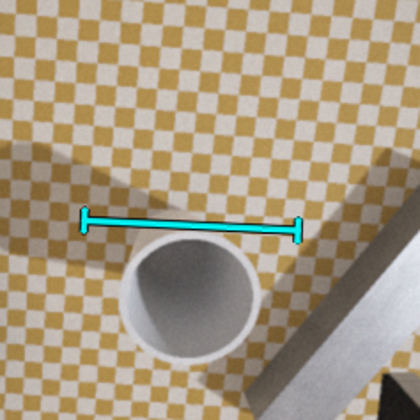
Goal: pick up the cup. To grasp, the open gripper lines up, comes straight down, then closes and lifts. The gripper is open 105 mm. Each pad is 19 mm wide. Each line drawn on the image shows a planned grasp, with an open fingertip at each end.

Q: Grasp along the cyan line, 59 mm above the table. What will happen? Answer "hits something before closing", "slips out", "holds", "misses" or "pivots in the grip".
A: slips out
